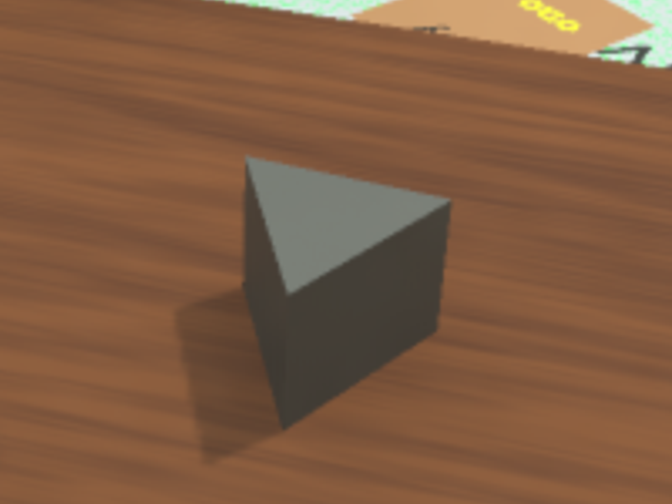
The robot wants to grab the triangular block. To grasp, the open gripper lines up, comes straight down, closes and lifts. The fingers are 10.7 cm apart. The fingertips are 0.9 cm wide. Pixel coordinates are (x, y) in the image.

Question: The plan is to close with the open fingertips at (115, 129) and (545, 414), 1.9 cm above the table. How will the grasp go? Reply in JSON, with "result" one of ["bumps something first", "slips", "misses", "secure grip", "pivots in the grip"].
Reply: {"result": "secure grip"}
